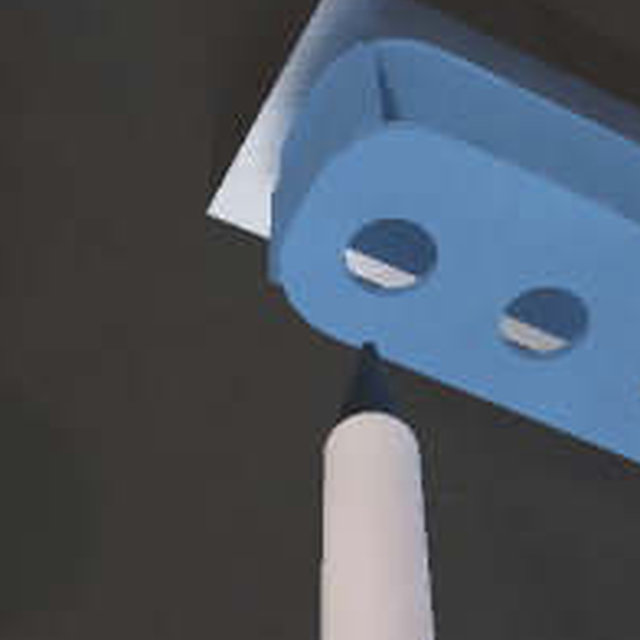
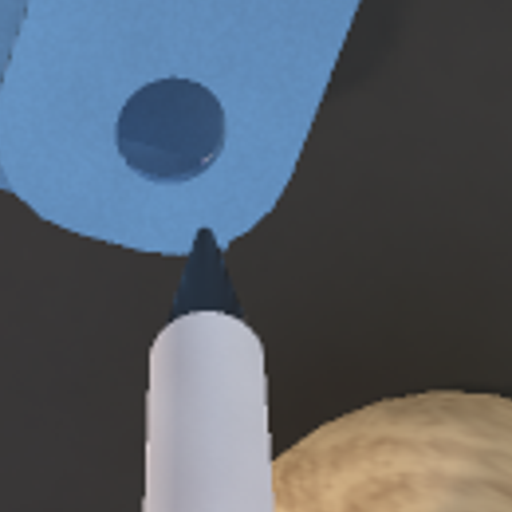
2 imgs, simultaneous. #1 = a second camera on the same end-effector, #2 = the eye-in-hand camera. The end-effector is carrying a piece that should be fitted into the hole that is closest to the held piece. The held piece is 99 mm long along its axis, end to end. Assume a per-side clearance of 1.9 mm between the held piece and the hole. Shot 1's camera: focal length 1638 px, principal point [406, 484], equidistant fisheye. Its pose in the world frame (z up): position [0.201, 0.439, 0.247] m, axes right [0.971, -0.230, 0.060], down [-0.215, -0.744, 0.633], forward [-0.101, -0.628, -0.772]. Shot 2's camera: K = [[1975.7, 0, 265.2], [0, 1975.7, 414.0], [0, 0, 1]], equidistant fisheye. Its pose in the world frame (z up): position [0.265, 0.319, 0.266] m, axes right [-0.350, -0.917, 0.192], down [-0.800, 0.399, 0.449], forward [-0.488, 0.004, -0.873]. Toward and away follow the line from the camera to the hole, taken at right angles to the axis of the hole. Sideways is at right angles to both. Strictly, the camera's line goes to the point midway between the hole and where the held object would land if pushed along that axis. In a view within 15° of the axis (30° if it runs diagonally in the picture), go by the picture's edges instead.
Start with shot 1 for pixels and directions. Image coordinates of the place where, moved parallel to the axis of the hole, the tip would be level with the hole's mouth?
[361, 256]

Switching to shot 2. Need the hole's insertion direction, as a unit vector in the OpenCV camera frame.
[-0.19, -0.45, 0.87]

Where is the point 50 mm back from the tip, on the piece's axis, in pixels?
[208, 476]

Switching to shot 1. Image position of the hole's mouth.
[391, 258]

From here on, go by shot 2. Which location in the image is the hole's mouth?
[171, 131]

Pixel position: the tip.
[205, 235]

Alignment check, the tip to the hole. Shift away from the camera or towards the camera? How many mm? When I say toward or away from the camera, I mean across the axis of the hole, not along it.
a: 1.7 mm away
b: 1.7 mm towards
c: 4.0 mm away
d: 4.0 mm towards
d

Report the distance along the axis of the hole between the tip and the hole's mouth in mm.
23.1 mm

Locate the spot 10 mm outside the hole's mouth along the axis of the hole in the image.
[184, 159]

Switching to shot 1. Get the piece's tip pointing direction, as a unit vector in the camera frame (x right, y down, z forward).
[-0.03, -0.50, 0.87]

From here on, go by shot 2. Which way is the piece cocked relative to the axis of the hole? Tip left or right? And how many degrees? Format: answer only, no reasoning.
Right, 10°

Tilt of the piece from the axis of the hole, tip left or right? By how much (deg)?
Right, 10°

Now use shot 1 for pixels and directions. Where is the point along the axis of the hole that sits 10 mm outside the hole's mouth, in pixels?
[395, 295]

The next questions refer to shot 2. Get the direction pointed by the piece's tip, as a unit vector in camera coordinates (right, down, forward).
[-0.03, -0.50, 0.87]

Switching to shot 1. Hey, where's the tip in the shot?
[368, 347]

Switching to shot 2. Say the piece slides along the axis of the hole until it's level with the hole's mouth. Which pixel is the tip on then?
[173, 164]

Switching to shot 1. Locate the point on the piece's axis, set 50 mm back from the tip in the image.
[374, 549]

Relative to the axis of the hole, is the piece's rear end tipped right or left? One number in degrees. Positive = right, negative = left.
-1
